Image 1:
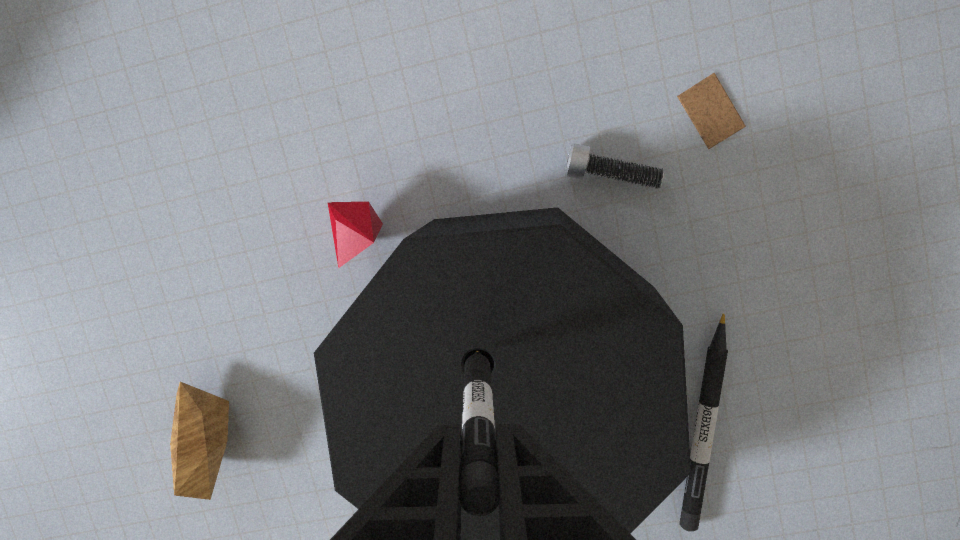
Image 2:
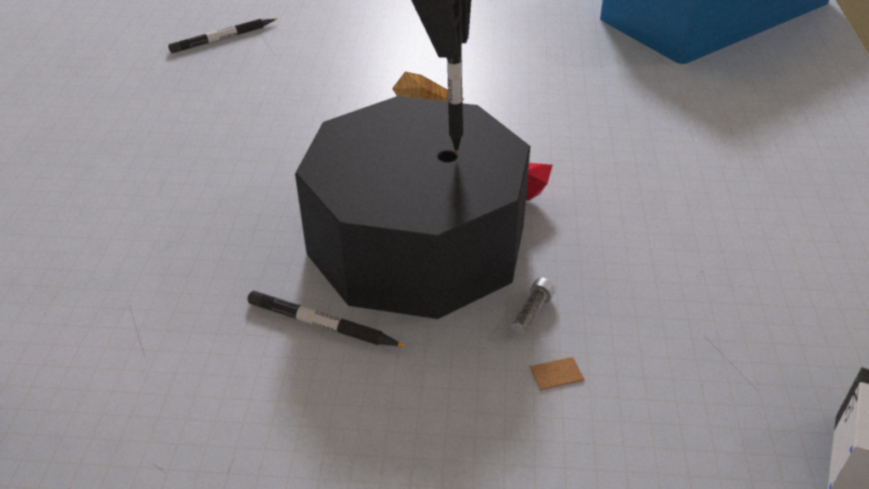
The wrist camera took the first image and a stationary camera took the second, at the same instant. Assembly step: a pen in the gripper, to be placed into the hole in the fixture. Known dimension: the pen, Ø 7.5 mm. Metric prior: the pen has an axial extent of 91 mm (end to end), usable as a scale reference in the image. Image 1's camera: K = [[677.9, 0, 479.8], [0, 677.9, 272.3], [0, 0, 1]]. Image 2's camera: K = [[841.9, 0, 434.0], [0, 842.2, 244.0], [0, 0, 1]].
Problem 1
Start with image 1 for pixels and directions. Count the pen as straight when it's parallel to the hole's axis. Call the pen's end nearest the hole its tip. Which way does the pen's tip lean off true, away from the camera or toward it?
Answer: Away
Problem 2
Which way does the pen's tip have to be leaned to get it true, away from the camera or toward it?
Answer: Toward
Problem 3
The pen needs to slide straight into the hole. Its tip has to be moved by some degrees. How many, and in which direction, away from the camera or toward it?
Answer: 1.9 degrees, toward the camera.
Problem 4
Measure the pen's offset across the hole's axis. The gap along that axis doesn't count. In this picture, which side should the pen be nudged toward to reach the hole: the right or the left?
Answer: It should be nudged toward the right.
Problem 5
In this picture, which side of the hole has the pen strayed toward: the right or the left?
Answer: It has strayed toward the left.
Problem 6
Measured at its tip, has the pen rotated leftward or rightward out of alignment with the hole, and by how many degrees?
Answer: Leftward, 5.9°
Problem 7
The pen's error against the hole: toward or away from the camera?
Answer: Toward
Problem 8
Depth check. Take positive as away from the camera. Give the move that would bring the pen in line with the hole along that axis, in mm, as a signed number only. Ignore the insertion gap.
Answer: +4.7
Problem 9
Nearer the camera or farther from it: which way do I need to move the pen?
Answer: Farther from it.
